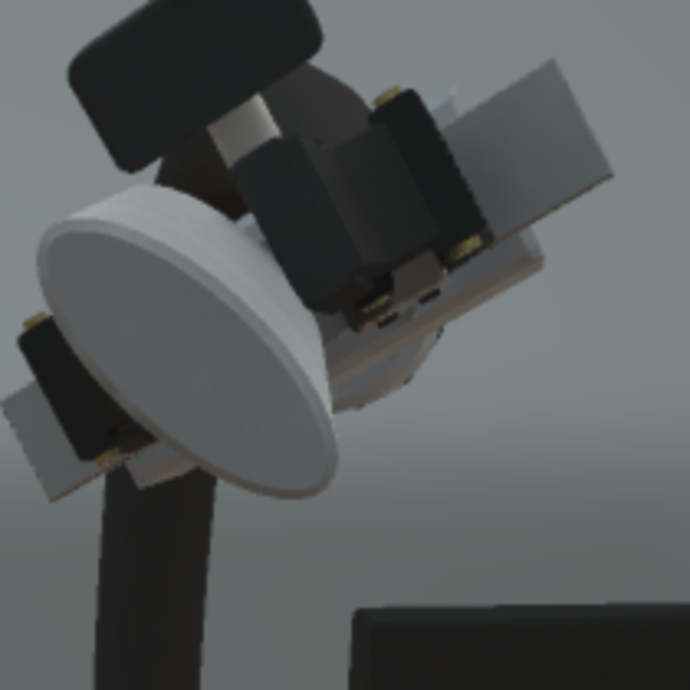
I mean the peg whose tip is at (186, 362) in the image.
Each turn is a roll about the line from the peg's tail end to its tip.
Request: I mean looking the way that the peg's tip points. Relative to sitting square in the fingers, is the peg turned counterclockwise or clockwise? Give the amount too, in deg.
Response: Clockwise, 18 degrees

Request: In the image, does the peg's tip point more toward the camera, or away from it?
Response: Toward

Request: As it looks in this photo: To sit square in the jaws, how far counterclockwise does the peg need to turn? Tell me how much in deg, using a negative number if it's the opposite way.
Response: -18
